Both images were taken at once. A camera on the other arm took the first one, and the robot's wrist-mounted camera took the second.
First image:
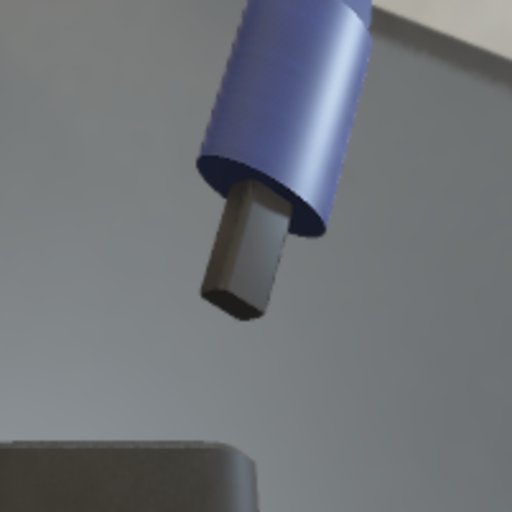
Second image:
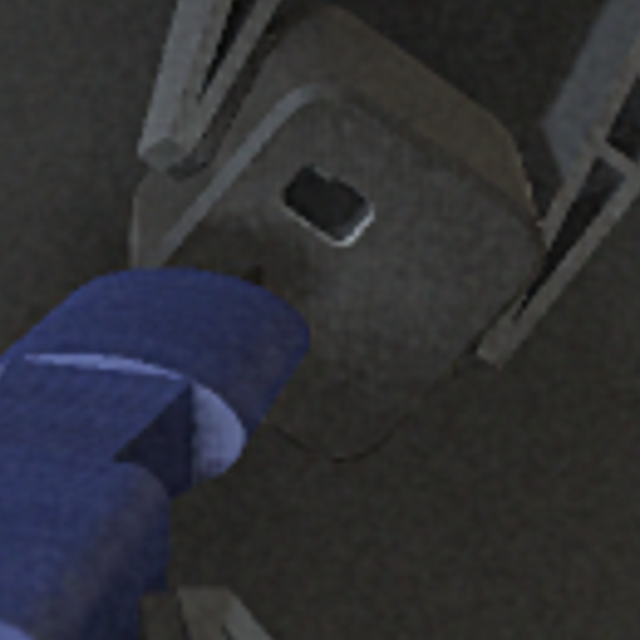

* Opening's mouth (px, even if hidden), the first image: [160, 474]
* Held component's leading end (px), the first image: [232, 305]
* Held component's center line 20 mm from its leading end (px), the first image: [270, 165]
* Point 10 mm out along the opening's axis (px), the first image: [157, 388]
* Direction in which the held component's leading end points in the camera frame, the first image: [-0.29, 0.86, -0.42]
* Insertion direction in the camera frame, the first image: [0.00, 0.87, -0.49]
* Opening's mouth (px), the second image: [326, 204]
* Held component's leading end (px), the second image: [220, 287]
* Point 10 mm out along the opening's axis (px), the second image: [331, 248]
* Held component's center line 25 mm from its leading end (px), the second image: [159, 355]
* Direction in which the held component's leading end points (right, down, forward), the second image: [0.31, -0.12, 0.94]
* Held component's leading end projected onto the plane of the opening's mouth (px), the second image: [218, 183]
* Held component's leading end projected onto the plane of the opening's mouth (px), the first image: [243, 488]
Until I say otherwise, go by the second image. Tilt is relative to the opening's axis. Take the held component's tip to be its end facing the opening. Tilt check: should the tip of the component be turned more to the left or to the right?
left
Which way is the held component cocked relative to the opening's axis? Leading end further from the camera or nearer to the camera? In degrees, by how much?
Further, 14°
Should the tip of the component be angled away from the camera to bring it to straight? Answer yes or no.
no
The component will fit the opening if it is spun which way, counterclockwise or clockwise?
clockwise
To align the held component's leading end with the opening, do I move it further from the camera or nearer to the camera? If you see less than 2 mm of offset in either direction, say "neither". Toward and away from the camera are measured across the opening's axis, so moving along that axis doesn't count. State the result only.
Further
